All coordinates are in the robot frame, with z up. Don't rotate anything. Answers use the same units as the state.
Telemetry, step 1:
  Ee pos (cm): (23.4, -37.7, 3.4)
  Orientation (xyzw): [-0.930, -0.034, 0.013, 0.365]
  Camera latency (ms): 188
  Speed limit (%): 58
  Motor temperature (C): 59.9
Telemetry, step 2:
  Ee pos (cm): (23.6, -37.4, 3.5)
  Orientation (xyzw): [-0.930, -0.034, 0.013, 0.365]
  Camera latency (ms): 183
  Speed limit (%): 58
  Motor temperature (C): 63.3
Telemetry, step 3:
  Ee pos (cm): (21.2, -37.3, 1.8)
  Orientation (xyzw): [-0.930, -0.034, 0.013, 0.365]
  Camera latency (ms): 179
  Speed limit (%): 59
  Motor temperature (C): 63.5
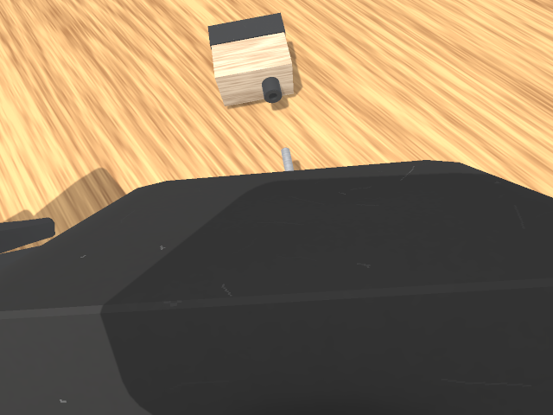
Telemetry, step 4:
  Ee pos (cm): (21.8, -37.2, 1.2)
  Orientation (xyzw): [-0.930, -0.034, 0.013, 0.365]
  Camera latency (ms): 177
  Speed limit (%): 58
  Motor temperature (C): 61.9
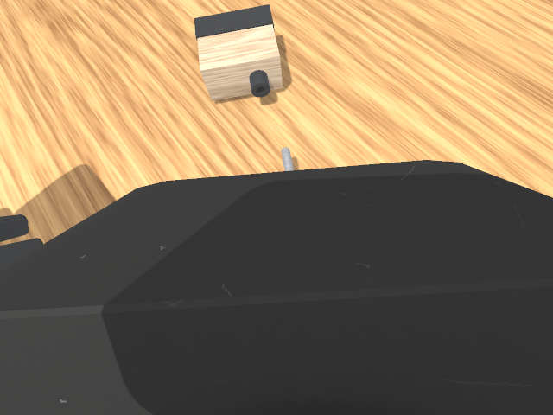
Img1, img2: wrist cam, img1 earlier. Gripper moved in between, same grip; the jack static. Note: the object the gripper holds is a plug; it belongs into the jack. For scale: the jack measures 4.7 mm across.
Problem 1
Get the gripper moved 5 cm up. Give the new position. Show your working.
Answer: Now at (21.8, -37.2, 1.2)
Move by (0.0, 0.0, 5.0)
x: 21.8 + 0.0 = 21.8
y: -37.2 + 0.0 = -37.2
z: 1.2 + 5.0 = 6.2
Answer: (21.8, -37.2, 6.2)

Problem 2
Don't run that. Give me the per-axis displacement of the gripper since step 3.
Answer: (0.6, 0.1, -0.6)

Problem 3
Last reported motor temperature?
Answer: 61.9 C
